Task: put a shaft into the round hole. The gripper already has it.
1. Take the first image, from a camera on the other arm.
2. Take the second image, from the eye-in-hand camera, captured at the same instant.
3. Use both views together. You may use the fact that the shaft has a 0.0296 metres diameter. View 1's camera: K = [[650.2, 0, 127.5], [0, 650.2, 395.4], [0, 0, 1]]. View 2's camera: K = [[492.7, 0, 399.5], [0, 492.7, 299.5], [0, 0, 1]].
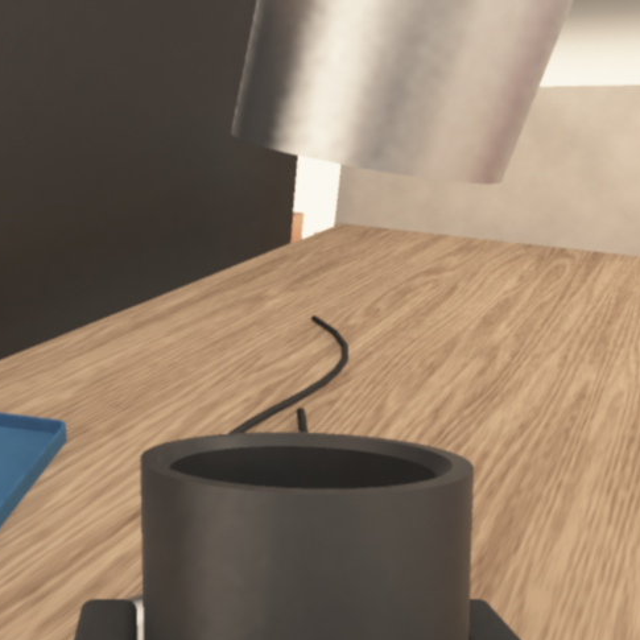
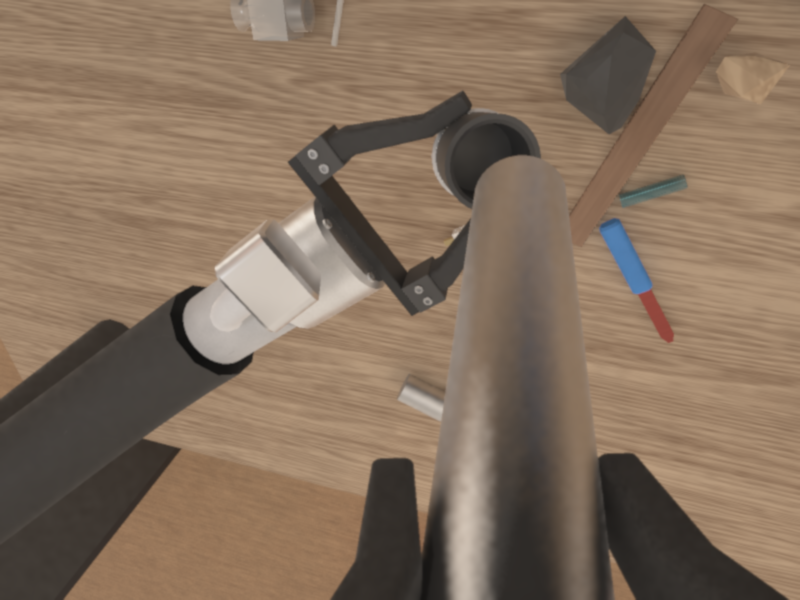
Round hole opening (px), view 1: [296, 455]
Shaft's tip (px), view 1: [360, 154]
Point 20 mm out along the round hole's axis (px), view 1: [297, 289]
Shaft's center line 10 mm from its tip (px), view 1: [389, 55]
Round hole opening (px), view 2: [492, 164]
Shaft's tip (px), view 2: [519, 197]
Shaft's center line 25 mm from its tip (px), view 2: [518, 240]
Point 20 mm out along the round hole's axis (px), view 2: [504, 171]
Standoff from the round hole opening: 34.9 mm
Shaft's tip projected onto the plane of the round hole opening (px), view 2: [496, 181]
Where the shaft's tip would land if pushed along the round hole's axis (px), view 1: [356, 458]
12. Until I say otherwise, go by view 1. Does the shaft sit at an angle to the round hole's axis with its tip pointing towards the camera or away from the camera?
Away
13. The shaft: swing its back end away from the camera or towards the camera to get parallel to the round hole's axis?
Away
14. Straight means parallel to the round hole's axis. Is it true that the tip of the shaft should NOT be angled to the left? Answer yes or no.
yes
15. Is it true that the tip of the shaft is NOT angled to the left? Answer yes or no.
no
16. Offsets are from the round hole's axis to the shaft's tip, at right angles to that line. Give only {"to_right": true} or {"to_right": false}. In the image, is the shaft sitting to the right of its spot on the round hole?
{"to_right": true}
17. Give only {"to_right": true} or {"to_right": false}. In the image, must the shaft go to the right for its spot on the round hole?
{"to_right": false}
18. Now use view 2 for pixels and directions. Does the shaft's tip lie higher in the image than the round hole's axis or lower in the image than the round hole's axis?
Lower
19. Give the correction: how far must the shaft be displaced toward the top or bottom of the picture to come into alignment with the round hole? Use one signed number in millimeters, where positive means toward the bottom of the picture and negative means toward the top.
-6.6 mm
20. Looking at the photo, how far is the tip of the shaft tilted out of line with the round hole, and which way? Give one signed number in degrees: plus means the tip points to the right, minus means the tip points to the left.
12°
